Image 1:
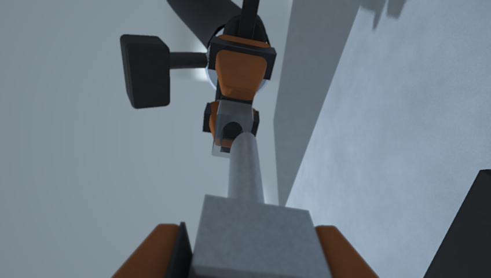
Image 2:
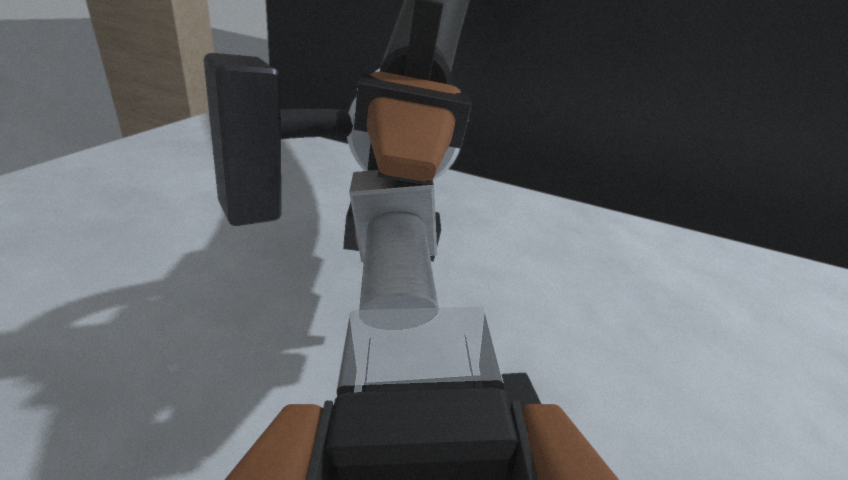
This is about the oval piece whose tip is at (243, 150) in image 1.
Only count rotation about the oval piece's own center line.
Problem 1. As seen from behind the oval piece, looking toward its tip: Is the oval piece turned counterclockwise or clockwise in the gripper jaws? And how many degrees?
clockwise, 13.6 degrees
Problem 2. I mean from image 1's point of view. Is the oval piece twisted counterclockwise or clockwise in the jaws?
clockwise
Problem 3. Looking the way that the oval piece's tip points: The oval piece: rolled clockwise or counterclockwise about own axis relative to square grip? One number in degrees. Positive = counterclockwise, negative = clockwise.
-13.6
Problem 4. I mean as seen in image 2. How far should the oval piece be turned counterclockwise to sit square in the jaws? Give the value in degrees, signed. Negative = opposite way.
-13.6
